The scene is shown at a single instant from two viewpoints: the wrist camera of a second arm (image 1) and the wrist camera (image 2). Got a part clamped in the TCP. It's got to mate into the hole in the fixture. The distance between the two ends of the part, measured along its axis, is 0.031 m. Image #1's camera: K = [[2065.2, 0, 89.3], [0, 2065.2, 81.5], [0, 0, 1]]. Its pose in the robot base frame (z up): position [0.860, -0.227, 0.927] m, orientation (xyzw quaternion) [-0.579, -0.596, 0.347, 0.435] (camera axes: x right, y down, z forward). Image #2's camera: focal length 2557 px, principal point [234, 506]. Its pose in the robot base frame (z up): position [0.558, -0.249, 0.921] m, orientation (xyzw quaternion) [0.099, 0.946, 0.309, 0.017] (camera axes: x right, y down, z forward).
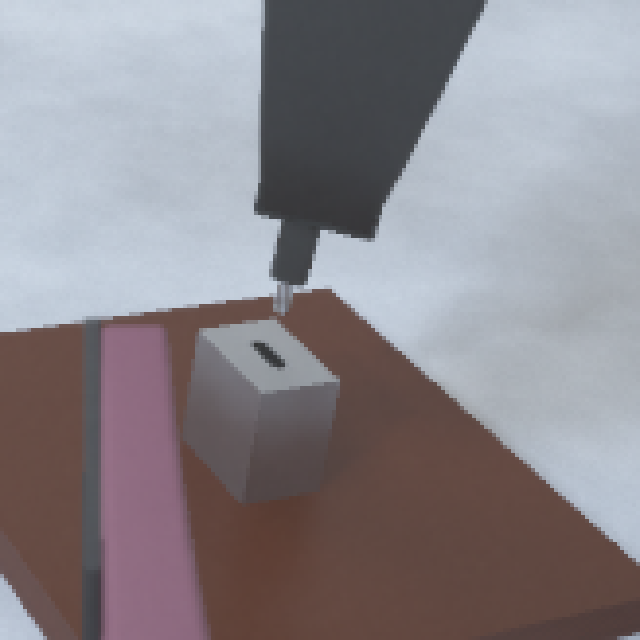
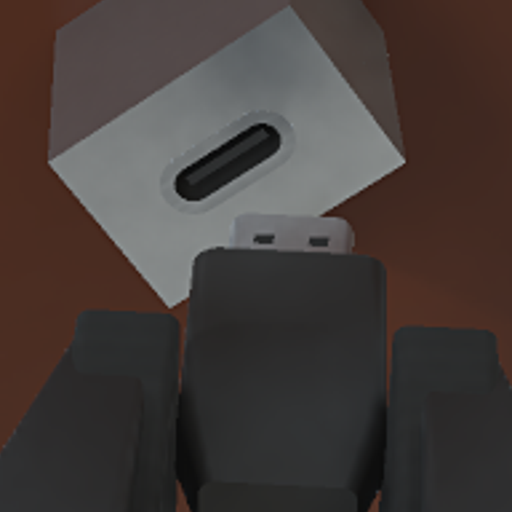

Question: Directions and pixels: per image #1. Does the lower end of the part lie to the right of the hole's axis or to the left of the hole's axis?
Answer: right
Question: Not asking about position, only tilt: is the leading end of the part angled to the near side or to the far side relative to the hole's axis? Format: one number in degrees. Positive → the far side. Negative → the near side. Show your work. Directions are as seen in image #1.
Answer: Leading end at [282, 300]
10 mm back along its center line: [295, 249]
If it were straight, that would be at [292, 246]
The difference has a component of 2.0 px to the near side
At about 2.75 px/mm, that's 2.0 / 2.75 = 0.7 mm
Its rear end leans asin(0.7 / 10) = 4° that way, so its leading end points to the far side
Answer: 4
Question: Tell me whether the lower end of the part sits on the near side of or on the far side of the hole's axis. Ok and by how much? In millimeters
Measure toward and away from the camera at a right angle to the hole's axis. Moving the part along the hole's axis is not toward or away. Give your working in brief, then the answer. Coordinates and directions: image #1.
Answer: Image #1: leading end at [282, 300], hole at [268, 354]
Image #2: leading end at [291, 229], hole at [227, 162]
Let g be the gap along the axis, d the offset away from image #1's camera, and s the offset to the right in image #1
s ≈ 0.8 mm
In image #1 it looks 9.0 mm out along the axis: 0.87 g + 0.49 d = 9.0
In image #2 it looks 4.1 mm across the axis (right is positive): 1.0 d - 0.06 s = 4.1
Solving: g = 8.0 mm, d = 4.1 mm
Answer: far side, 4.1 mm
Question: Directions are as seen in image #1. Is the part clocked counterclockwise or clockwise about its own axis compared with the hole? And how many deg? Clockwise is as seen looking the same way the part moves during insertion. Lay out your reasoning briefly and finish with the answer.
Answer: Across its leading end, its midline runs from [275, 299] to [290, 302]
Matched to the hole, that would run from [276, 301] to [289, 300]
So it's rolled about 36° clockwise
Answer: clockwise, 36°
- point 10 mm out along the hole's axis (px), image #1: [277, 300]
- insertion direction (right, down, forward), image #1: [-0.12, 0.92, 0.38]
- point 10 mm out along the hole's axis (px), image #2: [231, 234]
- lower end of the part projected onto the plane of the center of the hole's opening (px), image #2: [286, 172]
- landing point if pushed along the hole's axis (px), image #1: [275, 343]
